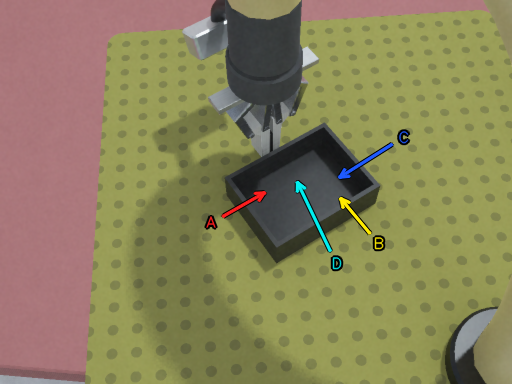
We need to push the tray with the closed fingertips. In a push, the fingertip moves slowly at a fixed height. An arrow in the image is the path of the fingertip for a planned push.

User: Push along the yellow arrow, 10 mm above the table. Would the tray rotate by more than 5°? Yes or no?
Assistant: Yes

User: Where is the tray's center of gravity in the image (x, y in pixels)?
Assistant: [301, 193]
